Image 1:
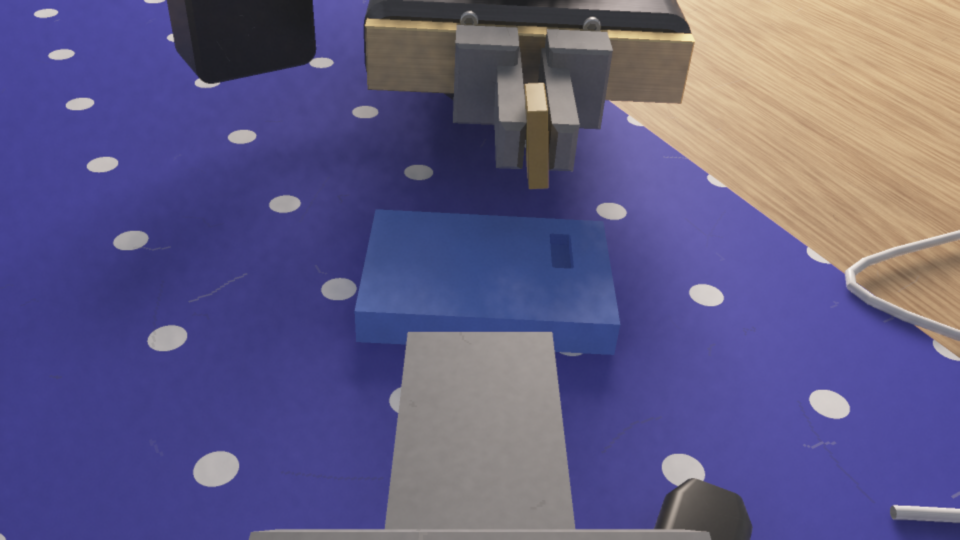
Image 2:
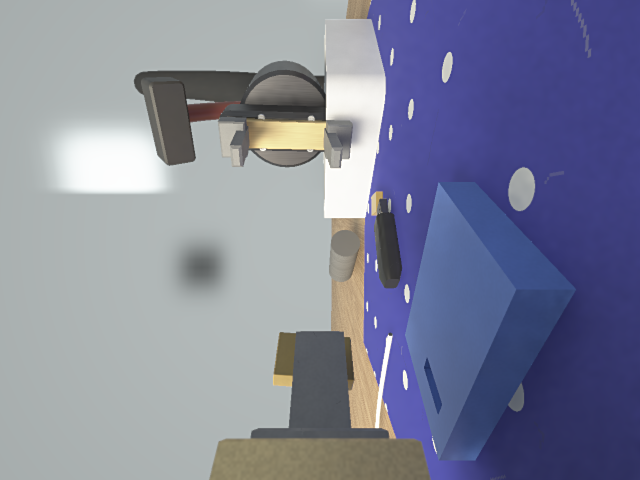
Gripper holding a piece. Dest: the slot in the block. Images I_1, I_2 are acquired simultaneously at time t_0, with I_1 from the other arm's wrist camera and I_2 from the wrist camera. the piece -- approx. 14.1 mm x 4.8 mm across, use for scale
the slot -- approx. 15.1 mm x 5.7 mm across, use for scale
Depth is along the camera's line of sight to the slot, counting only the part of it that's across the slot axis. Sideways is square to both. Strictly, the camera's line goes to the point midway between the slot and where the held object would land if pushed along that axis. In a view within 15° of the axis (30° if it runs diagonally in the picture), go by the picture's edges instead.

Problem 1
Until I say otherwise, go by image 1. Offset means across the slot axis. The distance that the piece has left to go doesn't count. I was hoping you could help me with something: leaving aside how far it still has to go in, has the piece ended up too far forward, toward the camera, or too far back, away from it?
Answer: forward
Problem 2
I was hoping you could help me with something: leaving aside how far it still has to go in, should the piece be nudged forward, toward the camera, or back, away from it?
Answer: back
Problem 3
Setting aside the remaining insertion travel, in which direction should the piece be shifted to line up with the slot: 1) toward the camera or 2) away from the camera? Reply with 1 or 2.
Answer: 2
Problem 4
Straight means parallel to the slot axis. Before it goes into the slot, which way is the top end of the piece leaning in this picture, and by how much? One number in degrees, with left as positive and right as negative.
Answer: 6°
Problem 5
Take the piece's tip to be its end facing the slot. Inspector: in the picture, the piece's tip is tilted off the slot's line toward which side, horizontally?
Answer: Right
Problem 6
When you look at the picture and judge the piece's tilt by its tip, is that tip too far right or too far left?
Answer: The tip is too far right.
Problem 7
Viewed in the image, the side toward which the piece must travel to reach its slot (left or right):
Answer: Right
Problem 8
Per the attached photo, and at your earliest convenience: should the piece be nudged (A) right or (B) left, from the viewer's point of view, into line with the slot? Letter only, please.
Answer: A
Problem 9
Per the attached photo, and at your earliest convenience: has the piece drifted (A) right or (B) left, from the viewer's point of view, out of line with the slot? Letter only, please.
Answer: B
